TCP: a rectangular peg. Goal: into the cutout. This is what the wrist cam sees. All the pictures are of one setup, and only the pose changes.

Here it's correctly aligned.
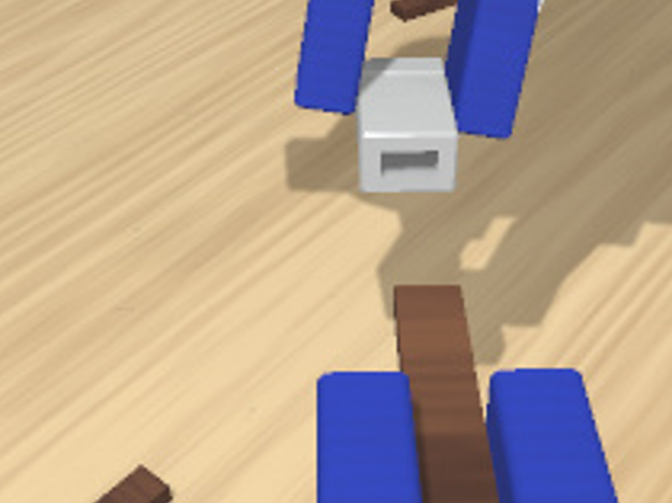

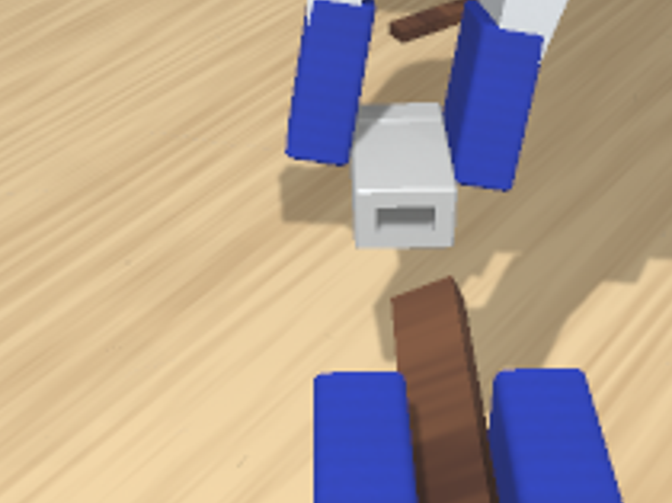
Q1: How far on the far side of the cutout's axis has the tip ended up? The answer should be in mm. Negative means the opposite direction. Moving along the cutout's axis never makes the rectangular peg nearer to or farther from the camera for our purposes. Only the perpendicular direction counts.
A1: -2
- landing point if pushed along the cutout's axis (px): (415, 206)

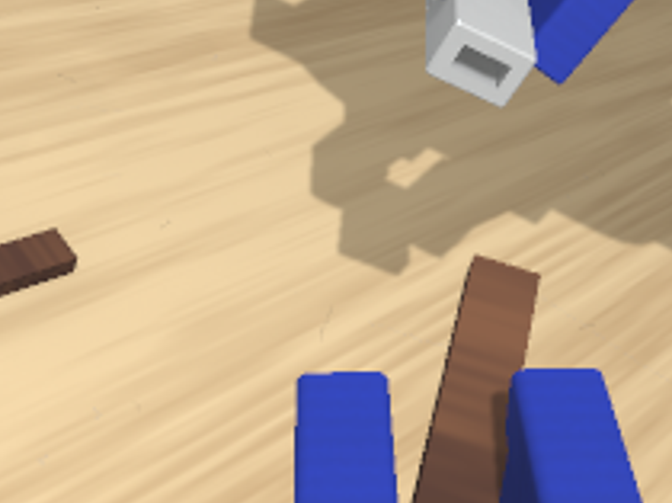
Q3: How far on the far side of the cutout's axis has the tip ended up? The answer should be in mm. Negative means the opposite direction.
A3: 1
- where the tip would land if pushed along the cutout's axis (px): (487, 71)

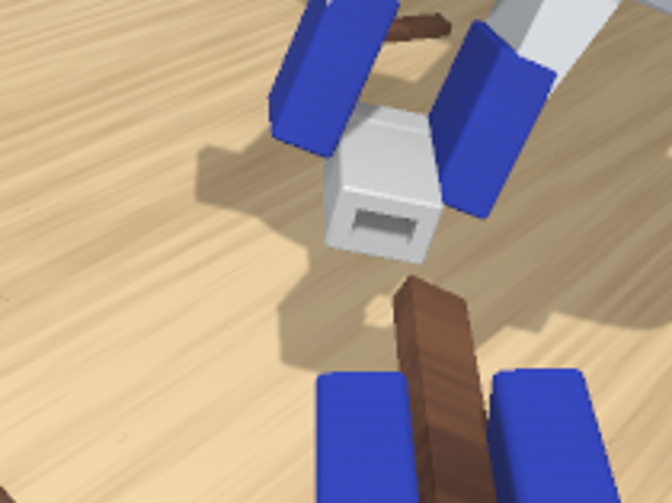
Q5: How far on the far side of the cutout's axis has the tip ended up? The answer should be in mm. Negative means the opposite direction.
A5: 1
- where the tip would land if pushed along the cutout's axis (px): (419, 229)

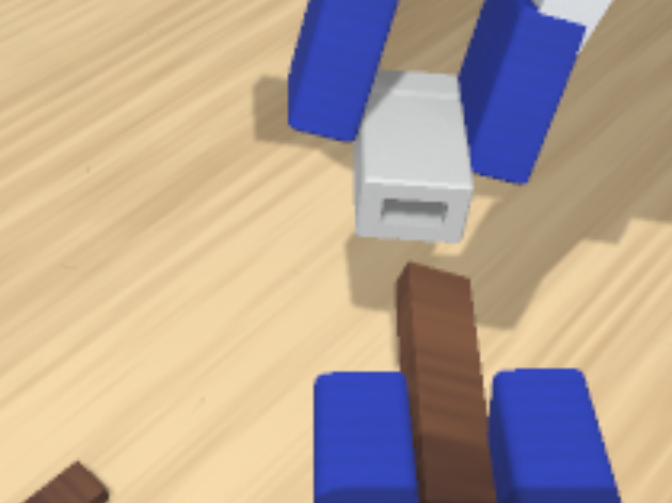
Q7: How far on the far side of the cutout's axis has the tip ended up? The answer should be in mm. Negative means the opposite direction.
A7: 1
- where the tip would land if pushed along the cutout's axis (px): (426, 220)

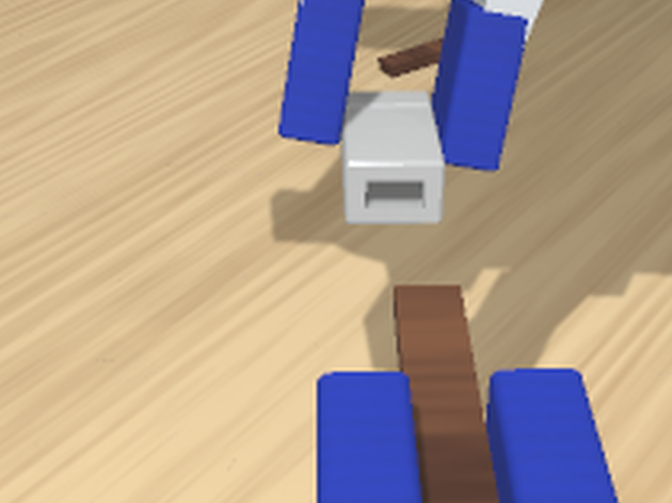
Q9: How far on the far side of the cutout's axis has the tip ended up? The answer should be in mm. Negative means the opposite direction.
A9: 0
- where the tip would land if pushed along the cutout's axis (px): (410, 194)

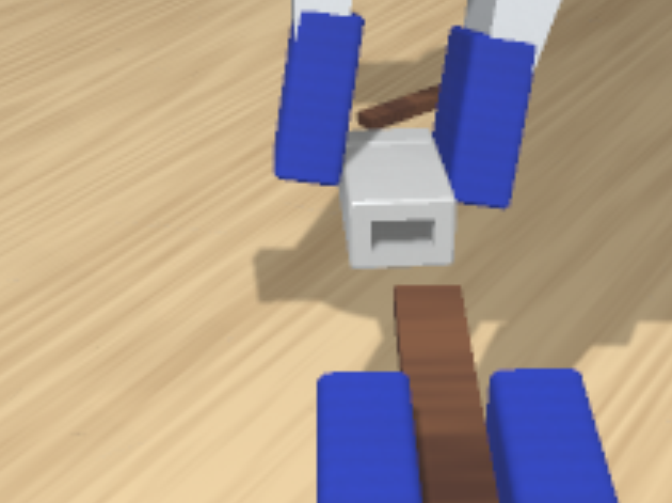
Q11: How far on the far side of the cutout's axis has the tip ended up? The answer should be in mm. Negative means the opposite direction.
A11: 2
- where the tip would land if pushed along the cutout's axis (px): (413, 246)

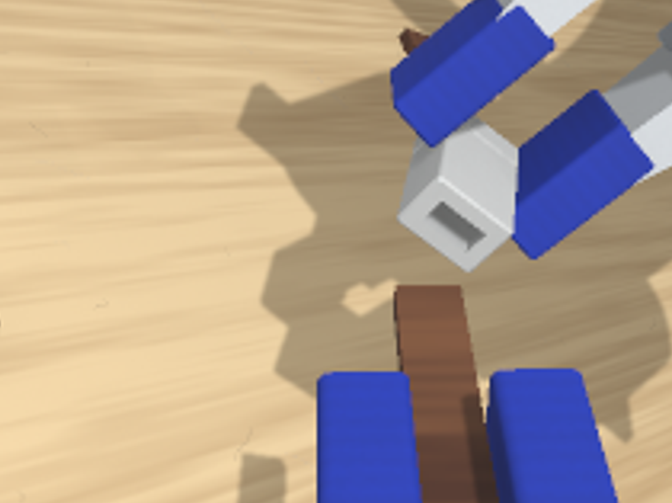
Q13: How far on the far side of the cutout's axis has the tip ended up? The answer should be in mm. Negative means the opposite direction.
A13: -5
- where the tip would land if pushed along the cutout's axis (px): (445, 192)
